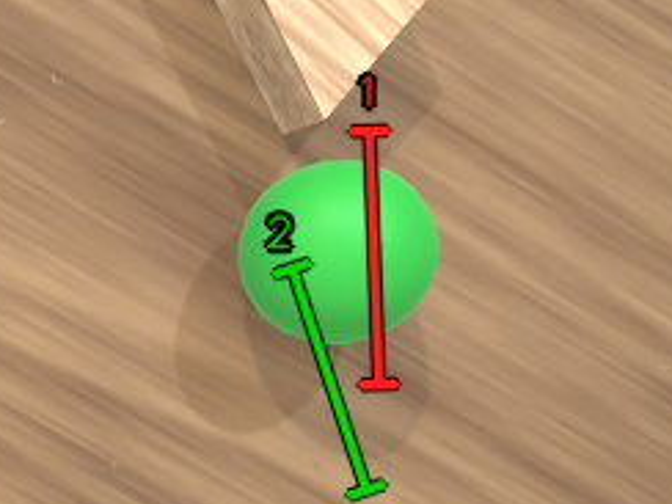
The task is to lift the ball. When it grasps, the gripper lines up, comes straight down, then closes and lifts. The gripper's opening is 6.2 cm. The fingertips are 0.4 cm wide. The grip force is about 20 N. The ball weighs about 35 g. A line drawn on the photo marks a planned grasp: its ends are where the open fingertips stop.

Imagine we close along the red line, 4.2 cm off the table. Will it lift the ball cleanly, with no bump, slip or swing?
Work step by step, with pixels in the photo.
Open fingertips: [369, 131] and [378, 384]
Way in: clear.
The fingers overlap it by 0.6 cm from their tips.
They meet a corner or a slope.
That's too steep for friction to hold.
Answer: No
